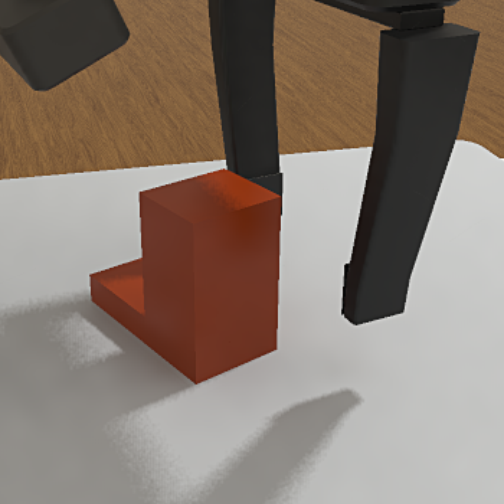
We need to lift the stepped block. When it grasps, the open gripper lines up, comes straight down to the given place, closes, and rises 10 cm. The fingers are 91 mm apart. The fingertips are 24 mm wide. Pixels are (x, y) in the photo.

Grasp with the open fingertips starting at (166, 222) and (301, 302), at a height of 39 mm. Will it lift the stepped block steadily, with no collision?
Yes.
